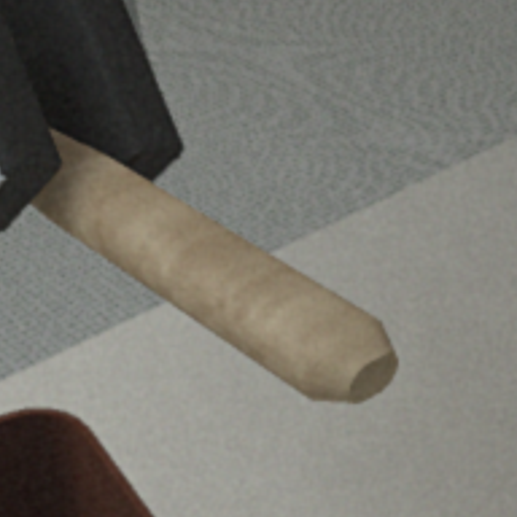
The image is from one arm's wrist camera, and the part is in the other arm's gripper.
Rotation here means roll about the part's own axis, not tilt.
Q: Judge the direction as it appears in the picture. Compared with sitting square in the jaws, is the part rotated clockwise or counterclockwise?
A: counterclockwise

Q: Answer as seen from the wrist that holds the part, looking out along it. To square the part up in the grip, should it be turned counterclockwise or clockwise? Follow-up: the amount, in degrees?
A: 12° counterclockwise

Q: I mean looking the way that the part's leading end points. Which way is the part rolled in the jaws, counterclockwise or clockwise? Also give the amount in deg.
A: 12° clockwise

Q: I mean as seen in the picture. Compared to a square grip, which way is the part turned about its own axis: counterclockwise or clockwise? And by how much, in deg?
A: 12° counterclockwise
